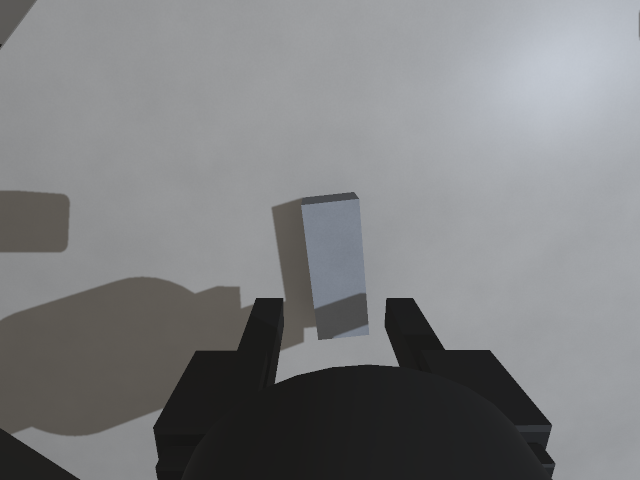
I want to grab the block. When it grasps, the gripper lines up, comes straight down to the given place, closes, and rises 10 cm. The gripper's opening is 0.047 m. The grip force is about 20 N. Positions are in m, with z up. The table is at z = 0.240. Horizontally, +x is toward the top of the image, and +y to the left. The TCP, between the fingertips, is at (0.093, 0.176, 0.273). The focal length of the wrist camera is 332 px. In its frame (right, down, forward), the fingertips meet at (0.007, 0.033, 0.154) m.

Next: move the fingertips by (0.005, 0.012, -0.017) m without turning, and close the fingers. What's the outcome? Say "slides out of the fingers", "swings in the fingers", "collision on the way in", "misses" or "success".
collision on the way in
